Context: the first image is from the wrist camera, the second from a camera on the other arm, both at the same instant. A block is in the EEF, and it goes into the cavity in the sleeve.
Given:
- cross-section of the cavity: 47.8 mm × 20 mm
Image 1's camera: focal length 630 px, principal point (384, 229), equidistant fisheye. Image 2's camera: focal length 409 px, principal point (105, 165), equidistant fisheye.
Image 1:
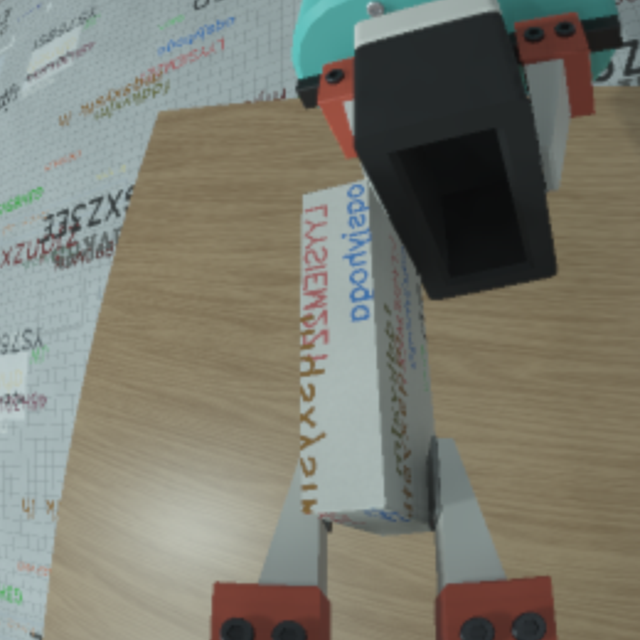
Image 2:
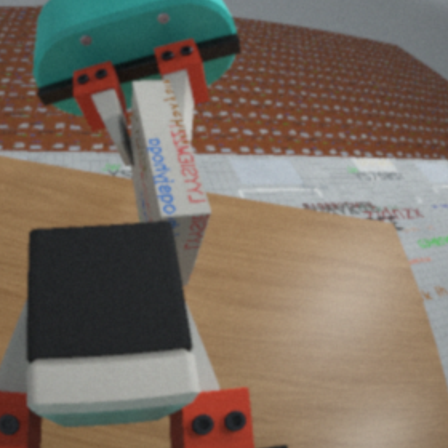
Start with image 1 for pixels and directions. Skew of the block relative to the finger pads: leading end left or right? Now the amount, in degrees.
left, 2°
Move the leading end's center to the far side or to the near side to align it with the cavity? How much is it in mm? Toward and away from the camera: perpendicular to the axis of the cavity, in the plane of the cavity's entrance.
near side, 1 mm
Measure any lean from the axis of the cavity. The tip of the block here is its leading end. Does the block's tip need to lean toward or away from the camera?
It needs to lean away from the camera.
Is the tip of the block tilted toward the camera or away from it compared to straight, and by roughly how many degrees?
Toward the camera, 5°
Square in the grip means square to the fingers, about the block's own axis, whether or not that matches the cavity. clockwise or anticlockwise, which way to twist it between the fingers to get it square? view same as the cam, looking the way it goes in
clockwise
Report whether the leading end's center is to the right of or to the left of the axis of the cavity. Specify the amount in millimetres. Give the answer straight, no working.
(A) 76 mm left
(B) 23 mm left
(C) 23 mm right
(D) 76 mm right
B
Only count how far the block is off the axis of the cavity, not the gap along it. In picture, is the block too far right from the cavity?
No
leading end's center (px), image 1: (367, 239)
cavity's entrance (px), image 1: (471, 218)
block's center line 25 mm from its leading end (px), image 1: (373, 344)
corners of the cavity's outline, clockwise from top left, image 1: (396, 156), (496, 132), (528, 266), (450, 282)
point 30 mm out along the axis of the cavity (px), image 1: (487, 338)
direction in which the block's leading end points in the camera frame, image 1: [-0.06, -0.83, 0.56]
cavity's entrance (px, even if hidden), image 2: (101, 278)
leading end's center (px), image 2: (176, 256)
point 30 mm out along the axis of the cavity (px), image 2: (95, 196)
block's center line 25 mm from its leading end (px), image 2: (163, 193)
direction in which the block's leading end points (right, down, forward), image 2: [0.07, 0.72, -0.69]
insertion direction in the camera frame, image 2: [0.07, 0.77, -0.63]
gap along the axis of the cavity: 3 mm
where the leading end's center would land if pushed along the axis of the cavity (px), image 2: (178, 266)
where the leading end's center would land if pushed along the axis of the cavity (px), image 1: (367, 228)
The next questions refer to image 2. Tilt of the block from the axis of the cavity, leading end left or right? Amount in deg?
right, 1°
